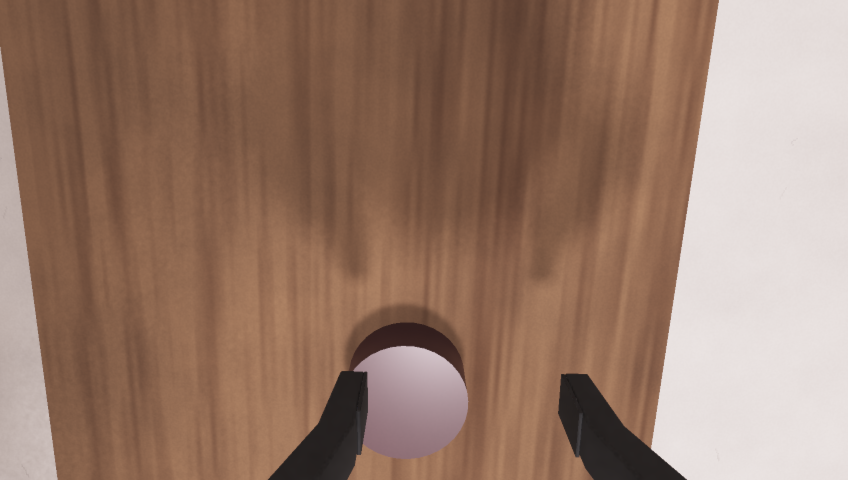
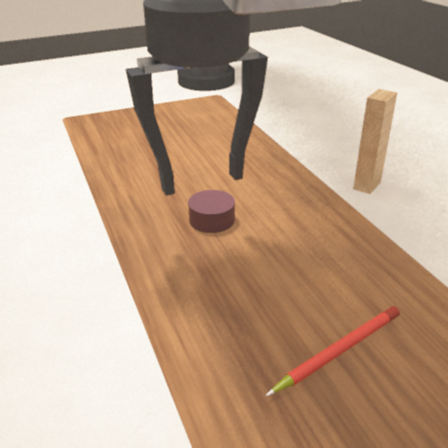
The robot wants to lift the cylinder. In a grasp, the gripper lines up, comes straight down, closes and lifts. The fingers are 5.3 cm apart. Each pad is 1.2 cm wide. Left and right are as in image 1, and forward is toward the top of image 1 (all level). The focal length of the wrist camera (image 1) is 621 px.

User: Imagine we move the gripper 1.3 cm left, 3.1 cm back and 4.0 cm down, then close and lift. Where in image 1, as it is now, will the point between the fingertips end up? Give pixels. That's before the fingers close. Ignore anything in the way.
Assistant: (417, 414)

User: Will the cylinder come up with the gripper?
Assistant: Yes
